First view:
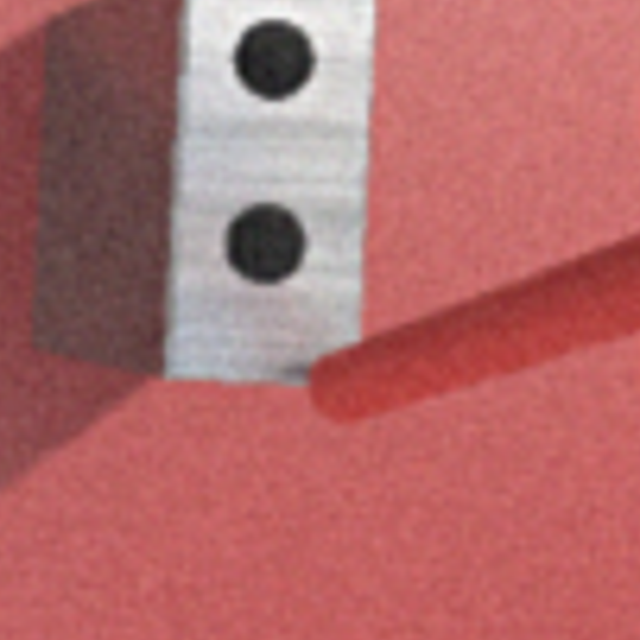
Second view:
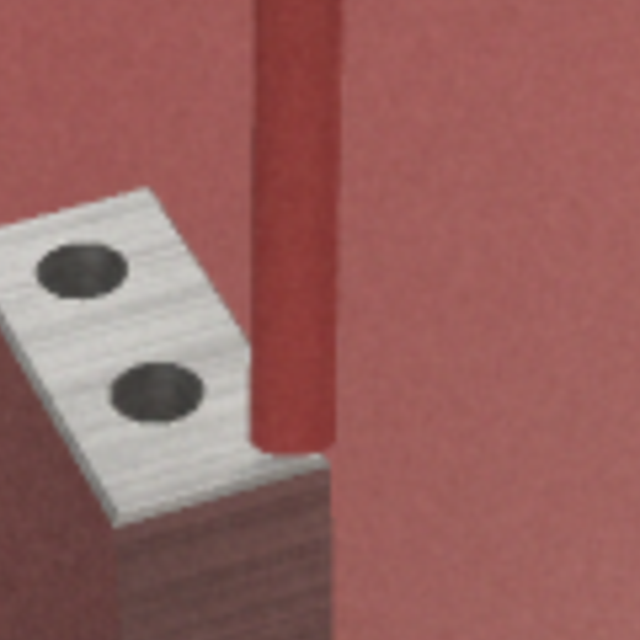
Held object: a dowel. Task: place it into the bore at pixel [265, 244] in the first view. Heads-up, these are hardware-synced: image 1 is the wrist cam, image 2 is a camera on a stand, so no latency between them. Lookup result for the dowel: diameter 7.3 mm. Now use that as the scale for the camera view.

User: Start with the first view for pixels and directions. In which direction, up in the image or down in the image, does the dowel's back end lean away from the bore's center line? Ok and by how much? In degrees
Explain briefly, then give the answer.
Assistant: Leading end at (340, 388)
30 mm back along its center line: (537, 318)
If it were straight, that would be at (490, 416)
The difference has a component of 101.8 px up in the image
At about 11.79 px/mm, that's 101.8 / 11.79 = 8.6 mm
Its back end leans asin(8.6 / 30) = 17° that way, so its leading end points down in the image
Answer: Up, 17 degrees
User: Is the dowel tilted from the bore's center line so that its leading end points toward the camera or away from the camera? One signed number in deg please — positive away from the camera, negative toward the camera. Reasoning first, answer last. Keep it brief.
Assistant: Leading end at (340, 388)
30 mm back along its center line: (537, 318)
If it were straight, that would be at (490, 416)
The difference has a component of 45.5 px away from the camera
At about 11.79 px/mm, that's 45.5 / 11.79 = 3.9 mm
Its back end leans asin(3.9 / 30) = 7° that way, so its leading end points toward the camera
Answer: -7
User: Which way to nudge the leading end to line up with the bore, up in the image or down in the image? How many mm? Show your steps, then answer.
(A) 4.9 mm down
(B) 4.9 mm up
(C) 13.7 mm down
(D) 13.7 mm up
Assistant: Leading end at (340, 388), bore at (265, 244)
Gap along the axis ≈ 3.2 mm
Pushed straight in, it lands at (327, 385)
Its miss has a component of 134.4 px down in the image
Scale that way ≈ 9.84 px/mm
Offset = 134.4 / 9.84 = 13.7 mm
Answer: D
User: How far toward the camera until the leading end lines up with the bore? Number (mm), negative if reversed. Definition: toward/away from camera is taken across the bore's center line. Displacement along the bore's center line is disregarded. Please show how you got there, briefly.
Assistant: The first view: leading end at (340, 388), bore at (265, 244)
The second view: leading end at (291, 440), bore at (156, 392)
Let g be the gap along the axis, d the offset away from the first view's camera, and s the offset downward in the first view
s ≈ 13.7 mm
In the first view it looks 7.2 mm out along the axis: 0.36 g + 0.93 d - 0.08 s = 7.2
In the second view it looks -4.6 mm out along the axis: 0.77 g + 0.18 d - 0.62 s = -4.6
Solving: g = 3.3 mm, d = 7.7 mm
Answer: 7.7
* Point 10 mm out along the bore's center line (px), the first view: (305, 244)
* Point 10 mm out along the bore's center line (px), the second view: (152, 303)
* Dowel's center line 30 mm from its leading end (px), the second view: (297, 99)
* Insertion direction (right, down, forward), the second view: [0.07, 0.71, 0.70]
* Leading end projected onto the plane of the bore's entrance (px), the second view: (292, 468)
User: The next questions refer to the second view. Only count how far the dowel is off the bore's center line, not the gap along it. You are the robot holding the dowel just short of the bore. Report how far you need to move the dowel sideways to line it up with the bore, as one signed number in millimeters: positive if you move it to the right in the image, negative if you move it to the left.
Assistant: -11.5 mm
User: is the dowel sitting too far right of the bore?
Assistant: yes
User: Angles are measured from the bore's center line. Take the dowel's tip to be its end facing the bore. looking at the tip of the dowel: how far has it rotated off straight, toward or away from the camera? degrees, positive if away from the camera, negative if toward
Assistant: -18°
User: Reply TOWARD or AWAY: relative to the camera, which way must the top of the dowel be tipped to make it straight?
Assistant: TOWARD
